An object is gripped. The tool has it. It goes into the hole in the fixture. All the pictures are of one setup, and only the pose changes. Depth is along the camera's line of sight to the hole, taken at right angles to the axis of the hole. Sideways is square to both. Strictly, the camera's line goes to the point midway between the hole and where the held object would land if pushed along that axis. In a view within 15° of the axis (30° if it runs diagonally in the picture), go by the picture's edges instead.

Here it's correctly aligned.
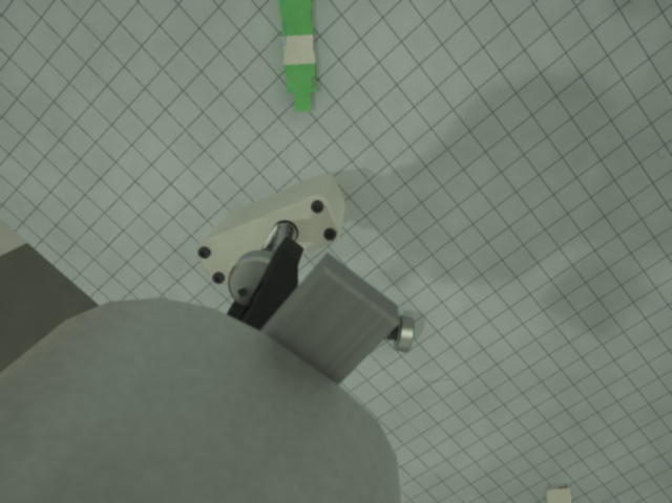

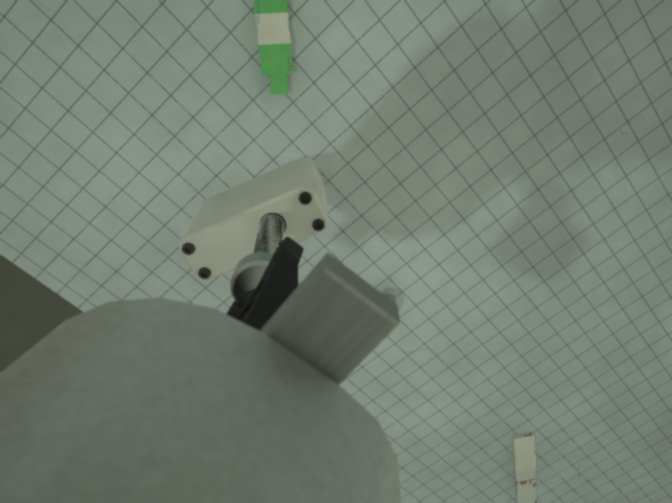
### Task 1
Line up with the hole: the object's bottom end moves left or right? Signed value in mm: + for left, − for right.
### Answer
-0.3
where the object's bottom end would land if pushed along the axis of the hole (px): (272, 224)
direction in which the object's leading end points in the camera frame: [-0.07, -0.44, 0.89]

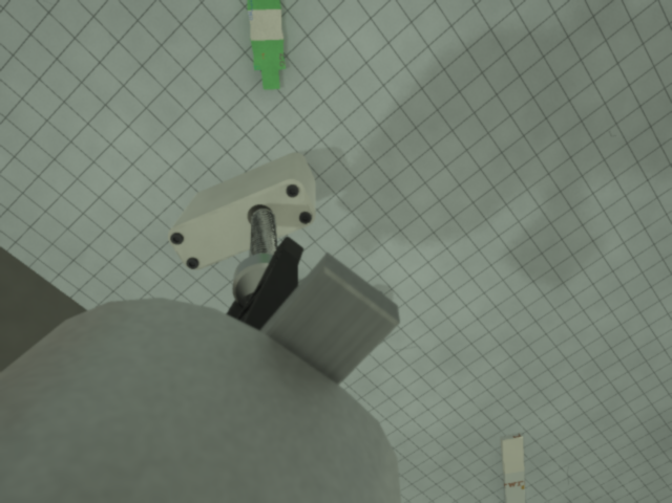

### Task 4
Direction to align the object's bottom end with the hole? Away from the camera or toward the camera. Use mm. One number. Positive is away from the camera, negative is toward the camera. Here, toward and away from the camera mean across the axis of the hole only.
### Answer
1.5

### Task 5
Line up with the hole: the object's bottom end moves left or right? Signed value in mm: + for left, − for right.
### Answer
1.8
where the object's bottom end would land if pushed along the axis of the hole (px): (264, 215)
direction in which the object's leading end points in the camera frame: [-0.15, -0.49, 0.86]

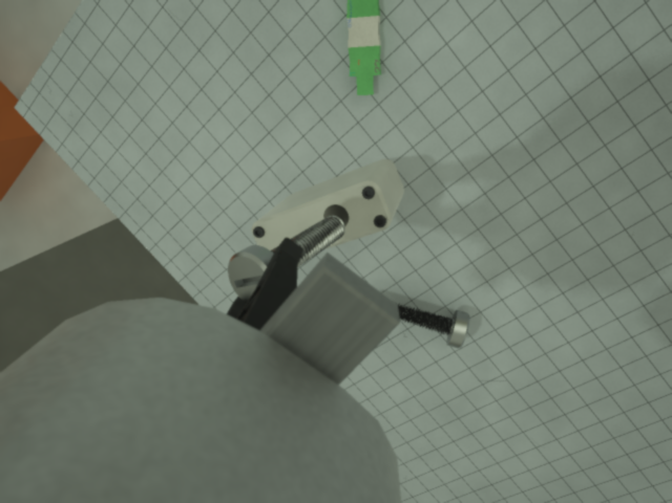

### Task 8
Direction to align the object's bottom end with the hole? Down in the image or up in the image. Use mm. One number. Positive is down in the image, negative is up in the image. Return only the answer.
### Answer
-0.8

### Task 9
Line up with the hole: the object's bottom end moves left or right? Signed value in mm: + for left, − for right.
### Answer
2.4
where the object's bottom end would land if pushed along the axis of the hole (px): (340, 219)
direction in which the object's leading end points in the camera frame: [0.52, -0.37, 0.77]

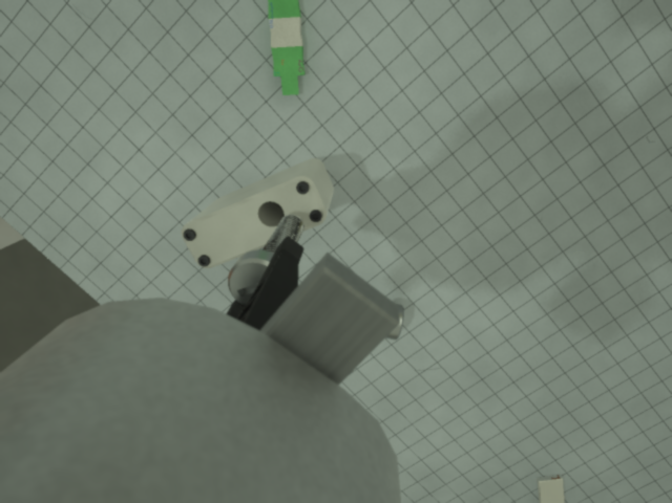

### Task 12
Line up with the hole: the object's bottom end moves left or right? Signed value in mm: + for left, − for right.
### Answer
11.6
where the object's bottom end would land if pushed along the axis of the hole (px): (293, 222)
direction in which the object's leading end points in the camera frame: [0.12, -0.43, 0.90]

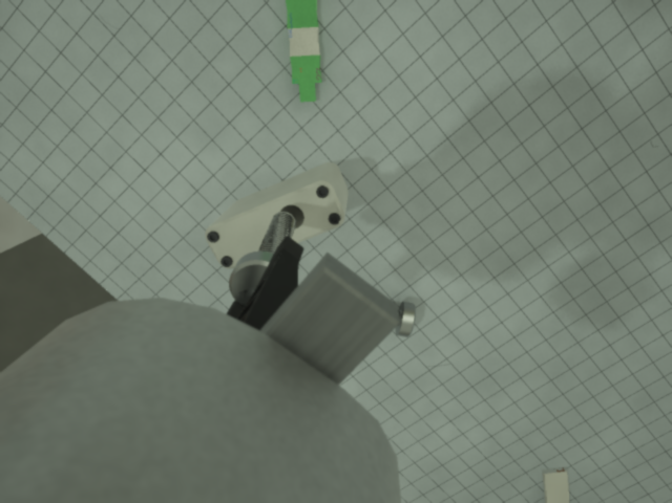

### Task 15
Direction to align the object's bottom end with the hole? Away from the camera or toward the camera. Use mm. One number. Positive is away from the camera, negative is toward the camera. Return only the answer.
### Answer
0.4

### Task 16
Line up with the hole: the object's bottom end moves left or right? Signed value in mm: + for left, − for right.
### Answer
-2.1
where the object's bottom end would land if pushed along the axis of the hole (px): (288, 214)
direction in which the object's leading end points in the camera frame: [0.04, -0.46, 0.89]

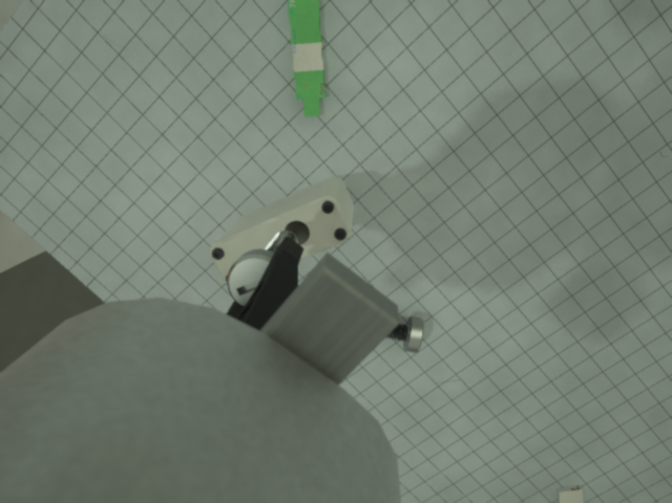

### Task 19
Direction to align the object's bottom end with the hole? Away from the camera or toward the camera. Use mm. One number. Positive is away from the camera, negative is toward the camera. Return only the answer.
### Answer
-3.8

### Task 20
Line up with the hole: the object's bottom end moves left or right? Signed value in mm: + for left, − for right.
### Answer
-2.6
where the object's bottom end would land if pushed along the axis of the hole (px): (289, 236)
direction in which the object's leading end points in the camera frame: [0.07, -0.28, 0.96]

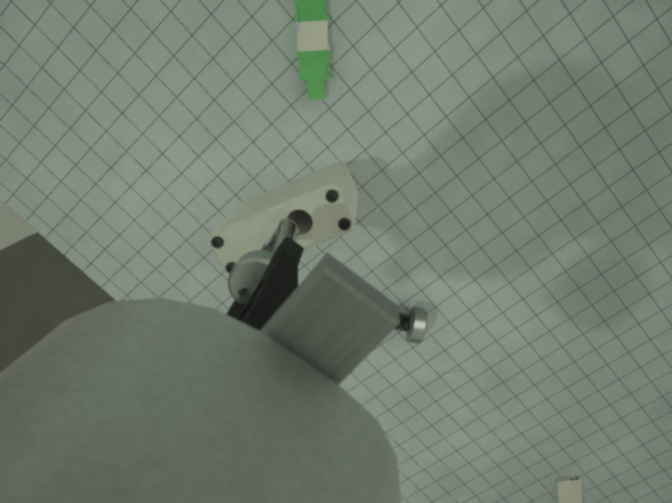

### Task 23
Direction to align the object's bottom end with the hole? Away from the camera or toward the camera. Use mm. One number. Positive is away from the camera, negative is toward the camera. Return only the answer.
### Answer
-5.5

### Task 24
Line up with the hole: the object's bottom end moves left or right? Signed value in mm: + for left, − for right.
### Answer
-3.9
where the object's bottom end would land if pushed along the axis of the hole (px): (287, 228)
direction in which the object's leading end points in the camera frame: [0.07, -0.39, 0.92]
